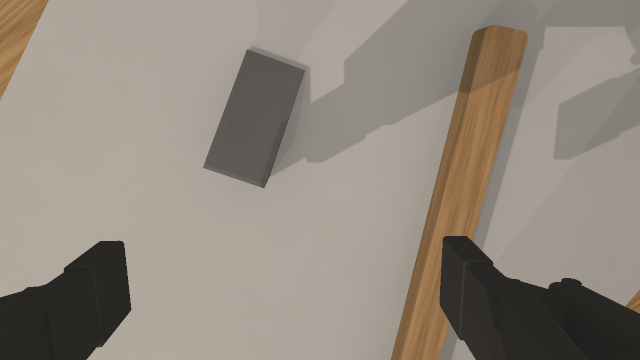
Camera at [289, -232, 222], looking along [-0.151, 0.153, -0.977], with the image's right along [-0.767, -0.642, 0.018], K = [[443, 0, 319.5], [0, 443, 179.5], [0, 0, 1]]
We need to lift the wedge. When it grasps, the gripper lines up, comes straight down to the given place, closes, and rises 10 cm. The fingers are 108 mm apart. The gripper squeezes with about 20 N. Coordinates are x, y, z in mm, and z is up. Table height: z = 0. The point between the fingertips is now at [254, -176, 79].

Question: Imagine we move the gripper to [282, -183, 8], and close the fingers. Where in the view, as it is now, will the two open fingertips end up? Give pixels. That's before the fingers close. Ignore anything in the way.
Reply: [147, 170] and [368, 168]

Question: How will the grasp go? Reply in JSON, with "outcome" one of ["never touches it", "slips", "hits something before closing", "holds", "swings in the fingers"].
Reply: {"outcome": "holds"}
